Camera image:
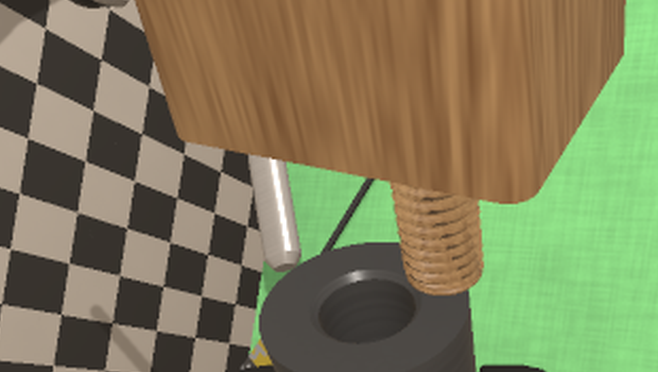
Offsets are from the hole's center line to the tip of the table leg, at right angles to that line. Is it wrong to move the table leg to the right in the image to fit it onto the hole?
Yes
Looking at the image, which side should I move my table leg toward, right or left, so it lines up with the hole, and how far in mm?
Left, 8 mm
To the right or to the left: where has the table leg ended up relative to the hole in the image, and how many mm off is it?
To the right, 8 mm
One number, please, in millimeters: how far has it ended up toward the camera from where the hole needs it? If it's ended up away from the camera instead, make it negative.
-3 mm
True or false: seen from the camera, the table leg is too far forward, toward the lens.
False
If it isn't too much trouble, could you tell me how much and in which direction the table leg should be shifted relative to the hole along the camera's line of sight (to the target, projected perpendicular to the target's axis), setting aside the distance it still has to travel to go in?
3 mm toward the camera
